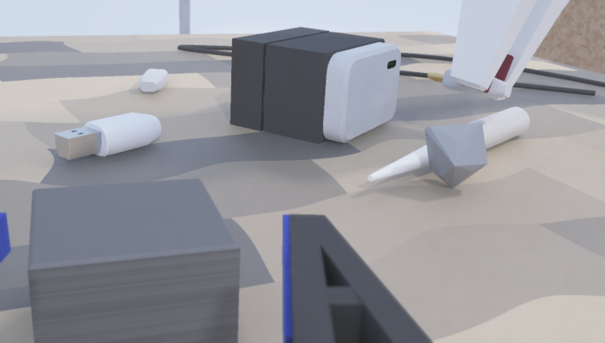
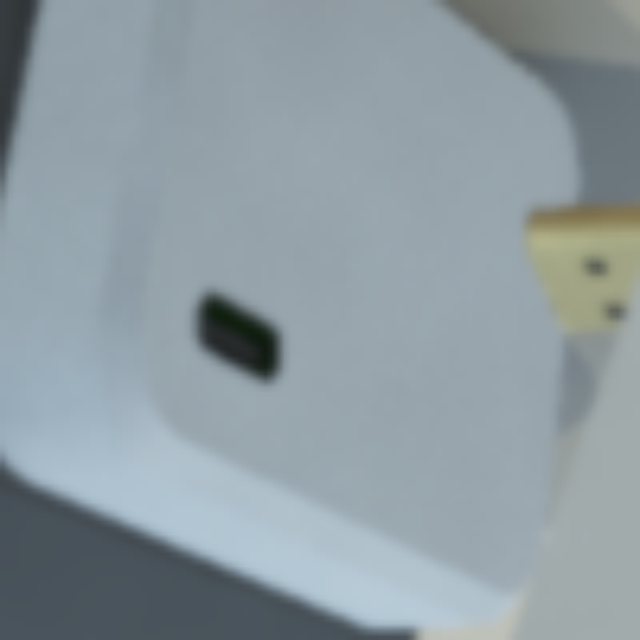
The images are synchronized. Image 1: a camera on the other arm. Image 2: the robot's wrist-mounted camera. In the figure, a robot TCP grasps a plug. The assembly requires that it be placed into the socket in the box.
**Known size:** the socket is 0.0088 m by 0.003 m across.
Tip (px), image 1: [431, 76]
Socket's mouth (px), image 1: [391, 64]
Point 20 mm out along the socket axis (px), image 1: [439, 72]
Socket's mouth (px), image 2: [239, 337]
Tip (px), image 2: [546, 270]
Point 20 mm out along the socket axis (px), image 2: [601, 312]
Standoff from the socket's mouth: 16.9 mm
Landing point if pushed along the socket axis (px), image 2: [244, 292]
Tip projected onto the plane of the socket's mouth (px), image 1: [391, 69]
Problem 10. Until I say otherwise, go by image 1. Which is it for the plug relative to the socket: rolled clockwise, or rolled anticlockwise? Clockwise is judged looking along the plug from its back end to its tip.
Clockwise
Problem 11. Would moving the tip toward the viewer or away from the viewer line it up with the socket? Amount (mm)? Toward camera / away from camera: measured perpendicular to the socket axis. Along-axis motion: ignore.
0.6 mm toward
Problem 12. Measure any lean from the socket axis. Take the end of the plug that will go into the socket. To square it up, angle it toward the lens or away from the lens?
Toward the lens
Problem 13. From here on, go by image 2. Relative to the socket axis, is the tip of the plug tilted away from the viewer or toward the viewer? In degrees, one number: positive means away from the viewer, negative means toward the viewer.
-6
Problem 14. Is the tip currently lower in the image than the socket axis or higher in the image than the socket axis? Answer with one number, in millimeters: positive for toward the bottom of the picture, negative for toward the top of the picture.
-2.1
